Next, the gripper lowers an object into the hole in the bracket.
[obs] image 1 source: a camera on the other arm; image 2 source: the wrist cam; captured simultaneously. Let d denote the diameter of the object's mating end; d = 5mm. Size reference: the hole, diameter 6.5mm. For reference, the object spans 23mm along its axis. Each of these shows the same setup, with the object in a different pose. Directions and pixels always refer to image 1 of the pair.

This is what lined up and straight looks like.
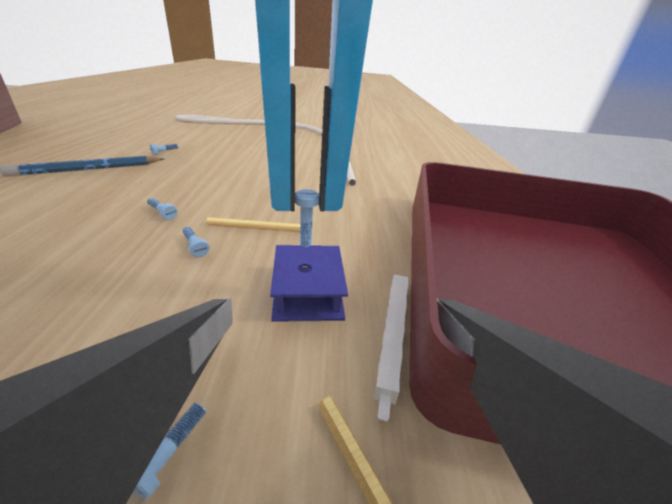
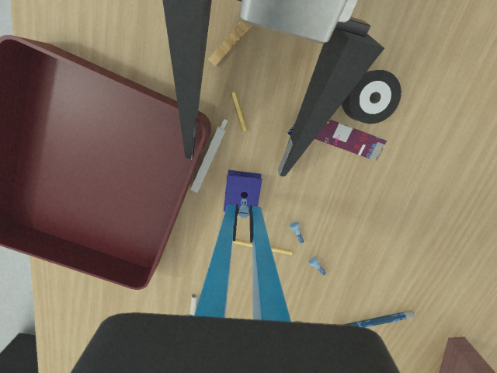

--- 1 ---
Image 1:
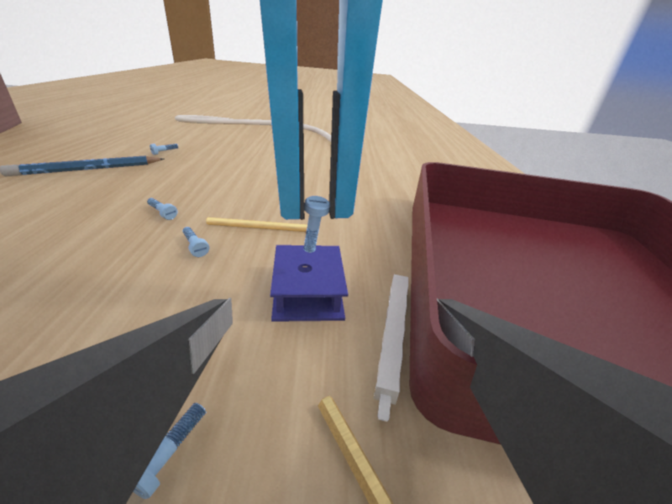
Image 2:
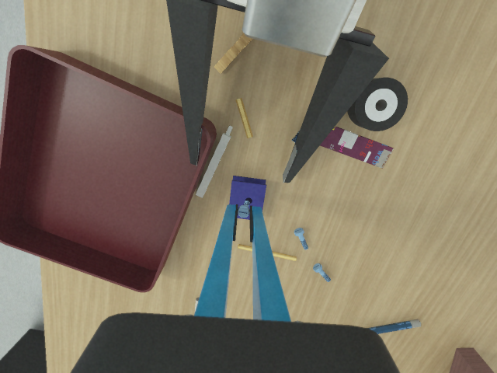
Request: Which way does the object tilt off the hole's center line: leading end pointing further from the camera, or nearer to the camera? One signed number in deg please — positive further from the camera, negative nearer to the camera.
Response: 5

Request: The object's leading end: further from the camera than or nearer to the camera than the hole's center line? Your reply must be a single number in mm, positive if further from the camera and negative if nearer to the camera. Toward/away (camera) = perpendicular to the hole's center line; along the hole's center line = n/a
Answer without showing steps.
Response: -3

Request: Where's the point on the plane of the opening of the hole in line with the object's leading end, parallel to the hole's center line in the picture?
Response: [308, 272]

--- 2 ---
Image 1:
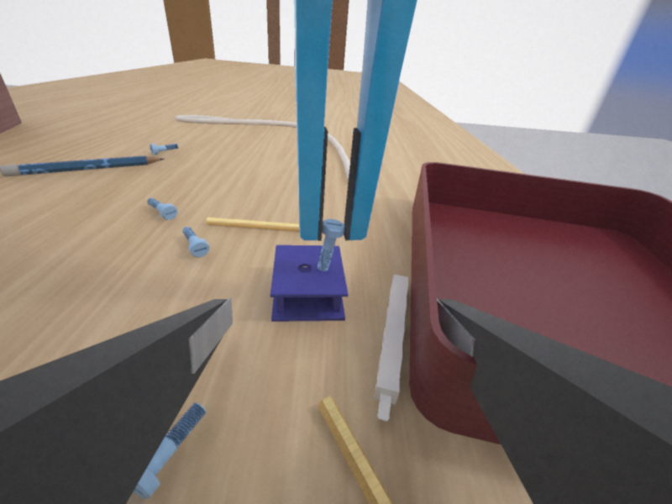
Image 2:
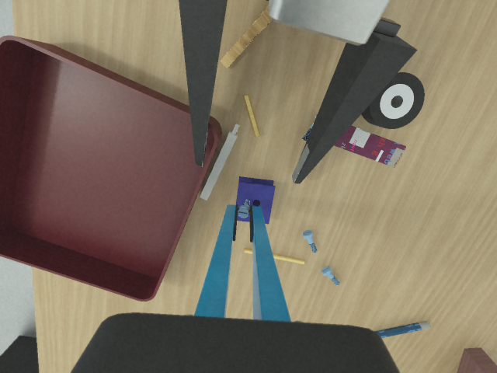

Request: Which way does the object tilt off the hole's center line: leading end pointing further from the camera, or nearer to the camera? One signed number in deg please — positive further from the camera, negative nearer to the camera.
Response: 1

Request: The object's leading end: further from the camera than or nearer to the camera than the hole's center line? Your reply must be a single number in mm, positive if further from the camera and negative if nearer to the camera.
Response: 0

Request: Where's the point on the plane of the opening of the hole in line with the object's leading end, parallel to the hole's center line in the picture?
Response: [322, 268]

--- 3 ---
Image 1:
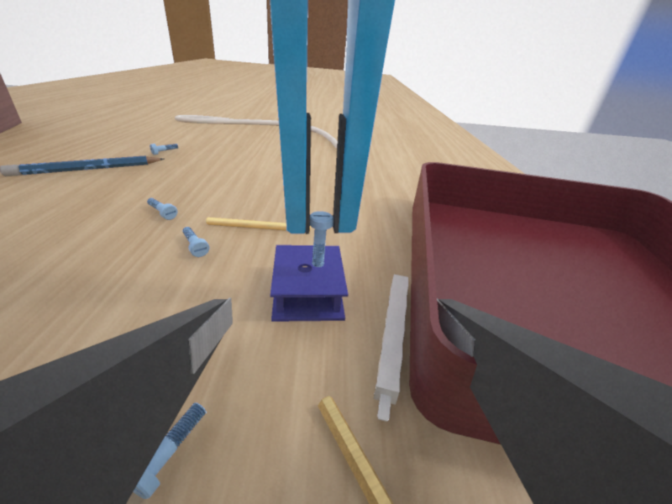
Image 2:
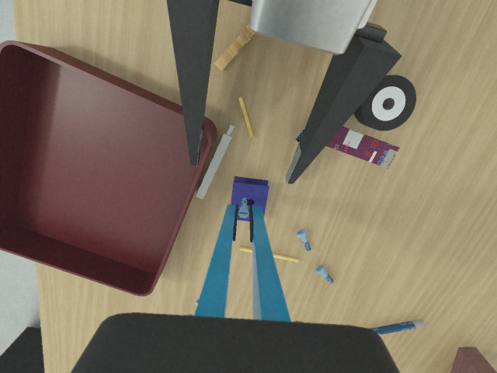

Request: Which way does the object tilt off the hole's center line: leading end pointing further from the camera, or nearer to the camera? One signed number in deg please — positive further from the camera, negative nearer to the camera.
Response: -1

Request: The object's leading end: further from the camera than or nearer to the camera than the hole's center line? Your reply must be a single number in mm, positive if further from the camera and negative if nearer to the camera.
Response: -4

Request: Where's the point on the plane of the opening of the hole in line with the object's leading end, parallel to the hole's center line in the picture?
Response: [317, 273]

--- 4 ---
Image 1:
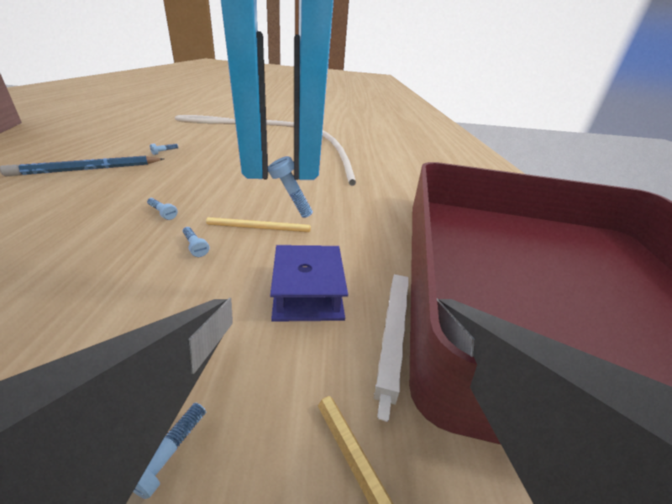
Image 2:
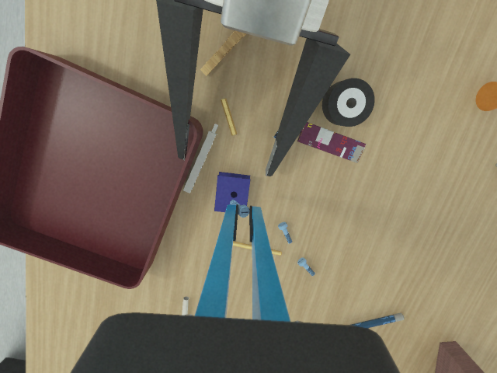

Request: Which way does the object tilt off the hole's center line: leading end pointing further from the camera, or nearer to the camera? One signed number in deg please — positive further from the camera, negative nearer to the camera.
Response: 2

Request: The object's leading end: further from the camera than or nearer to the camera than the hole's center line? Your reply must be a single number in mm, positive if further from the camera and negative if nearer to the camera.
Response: -2

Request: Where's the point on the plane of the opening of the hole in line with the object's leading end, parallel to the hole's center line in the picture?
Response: [305, 271]

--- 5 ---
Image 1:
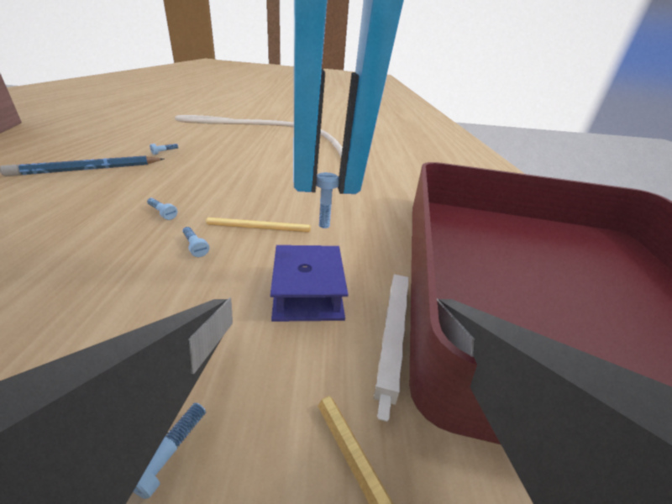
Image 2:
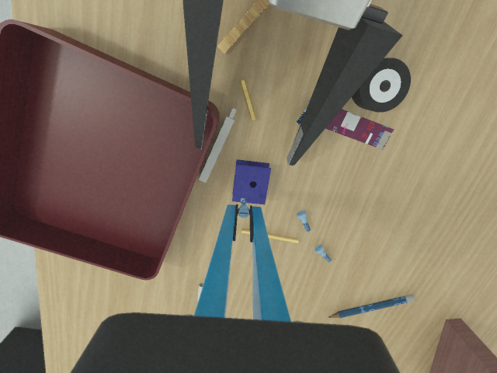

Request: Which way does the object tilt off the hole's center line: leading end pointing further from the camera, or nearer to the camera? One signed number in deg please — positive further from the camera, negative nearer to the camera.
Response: 0

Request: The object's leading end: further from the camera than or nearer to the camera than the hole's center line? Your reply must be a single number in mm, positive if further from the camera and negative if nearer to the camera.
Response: 9

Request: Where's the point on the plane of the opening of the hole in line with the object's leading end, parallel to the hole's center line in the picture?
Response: [322, 257]
